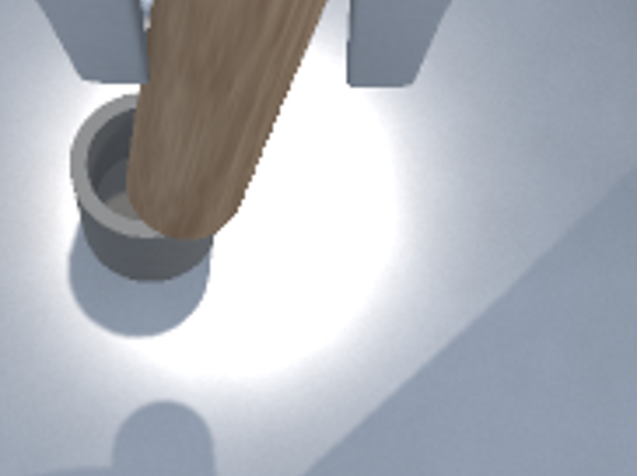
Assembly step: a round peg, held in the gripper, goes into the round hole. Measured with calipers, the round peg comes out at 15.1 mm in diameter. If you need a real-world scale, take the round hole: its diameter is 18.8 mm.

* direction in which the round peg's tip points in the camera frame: [-0.21, 0.25, 0.94]
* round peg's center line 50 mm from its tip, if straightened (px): (188, 25)
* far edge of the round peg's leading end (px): (184, 126)
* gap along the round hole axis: 41 mm
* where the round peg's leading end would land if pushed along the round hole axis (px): (185, 261)
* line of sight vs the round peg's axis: 17.8°
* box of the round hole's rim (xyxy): [86, 107, 207, 221]
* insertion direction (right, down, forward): [-0.13, 0.26, 0.96]
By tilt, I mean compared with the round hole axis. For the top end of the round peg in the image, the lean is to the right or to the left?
right
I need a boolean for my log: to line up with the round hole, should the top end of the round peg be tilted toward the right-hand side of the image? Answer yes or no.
no
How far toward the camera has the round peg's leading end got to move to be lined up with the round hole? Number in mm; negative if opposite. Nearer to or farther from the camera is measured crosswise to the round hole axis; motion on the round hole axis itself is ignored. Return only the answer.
-16
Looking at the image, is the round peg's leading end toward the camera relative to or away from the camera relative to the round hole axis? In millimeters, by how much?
toward, 16 mm
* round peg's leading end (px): (186, 182)
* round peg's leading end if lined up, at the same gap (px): (140, 66)
